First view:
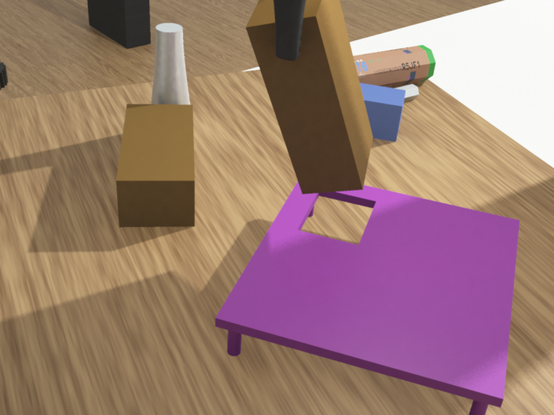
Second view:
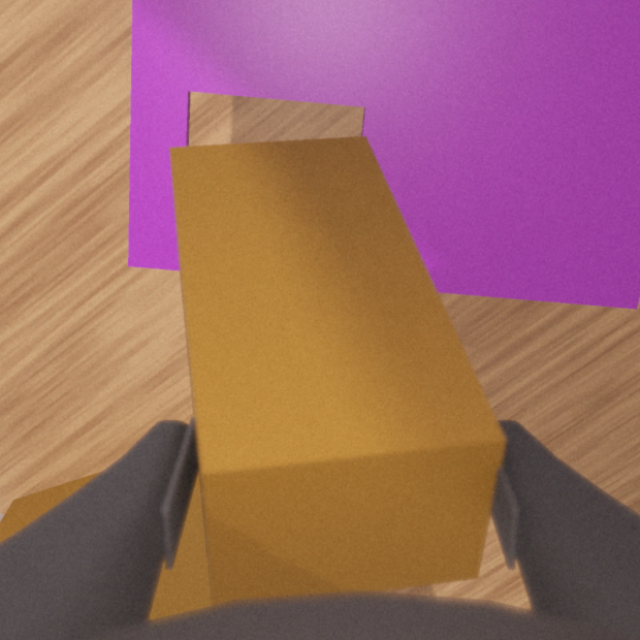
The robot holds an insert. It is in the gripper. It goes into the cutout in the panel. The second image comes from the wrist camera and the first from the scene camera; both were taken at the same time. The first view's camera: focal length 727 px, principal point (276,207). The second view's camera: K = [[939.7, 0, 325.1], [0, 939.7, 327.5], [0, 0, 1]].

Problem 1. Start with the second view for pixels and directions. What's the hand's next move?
Tilt the insert's back end 10° left and 18° up in the image, pivoting on its tip. Roll it 5° clockwise, as seen from its back end. Move the insert 1 mm left and 3 mm up in the image. Then slide it straight in.
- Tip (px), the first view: (338,165)
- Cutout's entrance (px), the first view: (338,215)
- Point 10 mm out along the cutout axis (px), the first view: (340,195)
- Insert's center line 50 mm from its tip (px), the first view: (308,59)
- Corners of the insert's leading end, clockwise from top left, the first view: (316,142), (373,137), (362,189), (302,194)
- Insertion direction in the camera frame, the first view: [-0.07, 0.83, 0.56]
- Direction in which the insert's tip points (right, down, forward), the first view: [0.28, 0.74, 0.62]
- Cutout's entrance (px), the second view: (272,164)
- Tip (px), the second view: (269,204)
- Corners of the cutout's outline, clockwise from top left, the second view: (188,91), (365,107), (352,234), (183,220)
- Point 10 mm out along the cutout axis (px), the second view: (269,174)
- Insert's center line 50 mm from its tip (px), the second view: (317,390)
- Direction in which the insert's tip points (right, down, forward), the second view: [-0.17, -0.61, 0.77]
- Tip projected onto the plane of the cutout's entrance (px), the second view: (276,177)
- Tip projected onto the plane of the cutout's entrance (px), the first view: (332,215)
